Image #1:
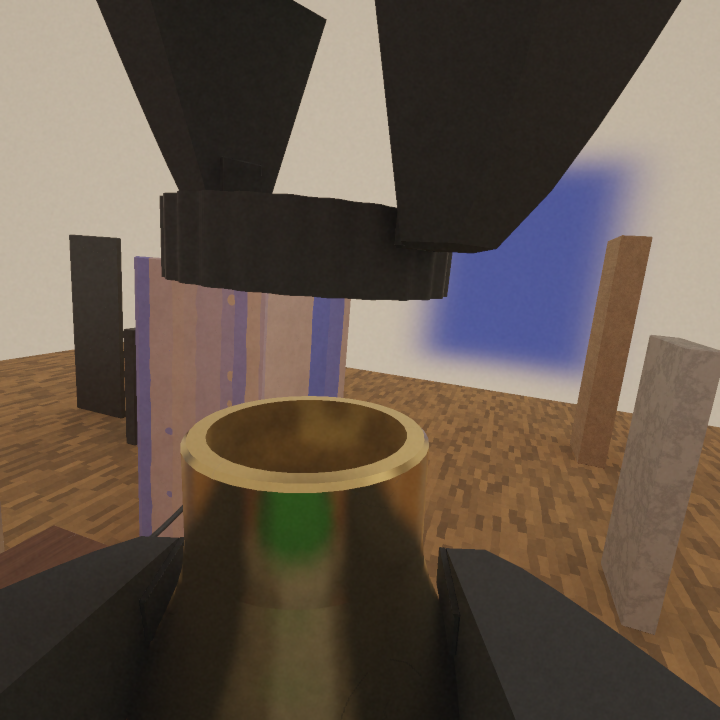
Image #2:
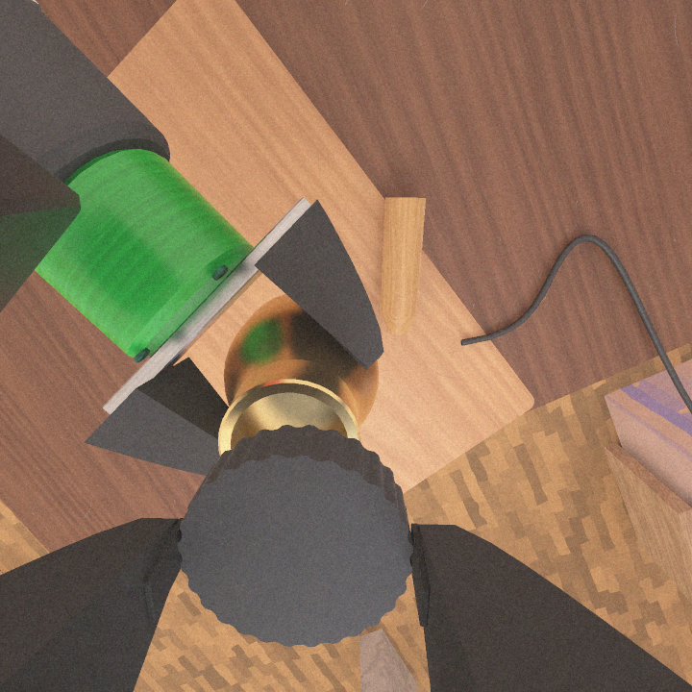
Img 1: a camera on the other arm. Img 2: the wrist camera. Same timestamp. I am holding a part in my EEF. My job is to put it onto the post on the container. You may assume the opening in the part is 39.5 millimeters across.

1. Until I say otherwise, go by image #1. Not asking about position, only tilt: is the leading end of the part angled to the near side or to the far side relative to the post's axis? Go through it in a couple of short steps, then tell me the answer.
Leading end at (310, 283)
10 mm back along its center line: (313, 221)
If it were straight, that would be at (311, 221)
The difference has a component of 0.4 px to the near side
At about 0.79 px/mm, that's 0.4 / 0.79 = 0.5 mm
Its rear end leans asin(0.5 / 10) = 3° that way, so its leading end points to the far side
So: Far side

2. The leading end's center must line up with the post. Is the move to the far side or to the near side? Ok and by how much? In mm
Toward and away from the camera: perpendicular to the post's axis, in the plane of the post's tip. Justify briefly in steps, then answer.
Image #1: leading end at (310, 283), post at (309, 428)
Image #2: leading end at (302, 517), post at (289, 446)
Let g be the gap along the axis, d the offset away from image #1's camera, and s the offset to the right in image #1
s ≈ -0.1 mm
In image #1 it looks 23.8 mm out along the axis: 0.94 g + 0.35 d = 23.8
In image #2 it looks 5.4 mm across the axis (right is positive): 0.9 d - 0.44 s = 5.4
Solving: g = 23.1 mm, d = 6.0 mm
So: 6.0 mm to the near side

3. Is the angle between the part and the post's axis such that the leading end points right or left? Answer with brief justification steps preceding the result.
Leading end at (310, 283)
10 mm back along its center line: (313, 221)
If it were straight, that would be at (311, 221)
The difference has a component of 2.2 px right
At about 6.2 px/mm, that's 2.2 / 6.2 = 0.4 mm
Its rear end leans asin(0.4 / 10) = 2° that way, so its leading end points left
So: Left
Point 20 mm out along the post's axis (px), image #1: (311, 305)
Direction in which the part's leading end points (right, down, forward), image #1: [-0.08, 0.97, 0.22]
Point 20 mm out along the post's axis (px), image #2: (281, 495)
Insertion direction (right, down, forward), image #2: [-0.04, -0.27, 0.96]
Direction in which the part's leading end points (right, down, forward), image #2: [0.02, -0.27, 0.96]
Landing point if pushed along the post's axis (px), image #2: (308, 457)
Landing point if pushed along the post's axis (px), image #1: (308, 416)
